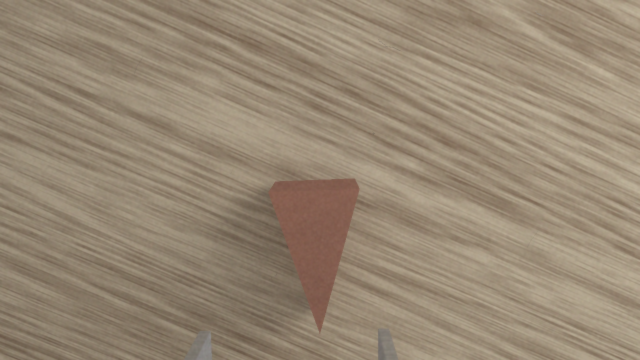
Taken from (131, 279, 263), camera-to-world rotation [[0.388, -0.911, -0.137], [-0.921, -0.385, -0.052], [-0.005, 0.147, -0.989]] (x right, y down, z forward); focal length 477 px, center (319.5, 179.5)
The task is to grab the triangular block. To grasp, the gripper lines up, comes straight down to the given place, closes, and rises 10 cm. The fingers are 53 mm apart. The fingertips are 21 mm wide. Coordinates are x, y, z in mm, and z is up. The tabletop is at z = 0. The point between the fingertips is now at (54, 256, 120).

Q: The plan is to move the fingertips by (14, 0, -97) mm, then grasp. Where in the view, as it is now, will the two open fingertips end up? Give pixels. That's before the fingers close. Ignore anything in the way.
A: (265, 240) and (368, 238)

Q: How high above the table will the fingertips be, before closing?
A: 24 mm

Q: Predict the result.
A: It's held firmly, and lifts cleanly.

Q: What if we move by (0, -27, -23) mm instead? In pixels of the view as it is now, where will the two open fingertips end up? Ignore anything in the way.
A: (295, 354) and (437, 352)

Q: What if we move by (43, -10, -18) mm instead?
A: (296, 237) and (449, 235)

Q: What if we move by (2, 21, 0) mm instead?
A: (152, 330) and (318, 328)

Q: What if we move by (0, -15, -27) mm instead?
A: (266, 337) and (406, 336)
